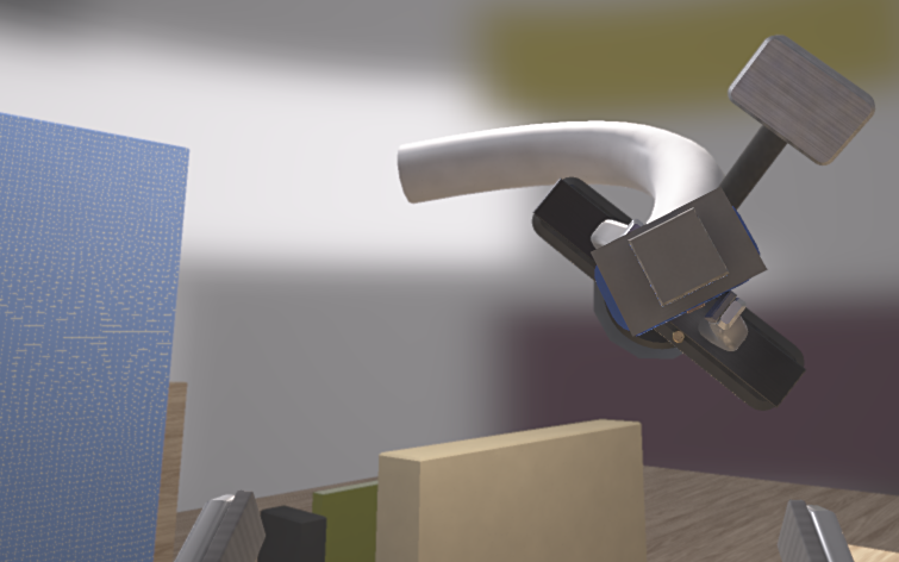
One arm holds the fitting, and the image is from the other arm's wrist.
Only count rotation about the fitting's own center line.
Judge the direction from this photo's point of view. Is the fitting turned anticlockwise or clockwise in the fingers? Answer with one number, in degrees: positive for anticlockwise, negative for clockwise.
-25

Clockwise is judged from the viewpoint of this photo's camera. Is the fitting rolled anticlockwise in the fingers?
no

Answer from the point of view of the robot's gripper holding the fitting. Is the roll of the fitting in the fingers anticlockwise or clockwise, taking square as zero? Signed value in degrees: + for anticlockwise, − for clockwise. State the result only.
25
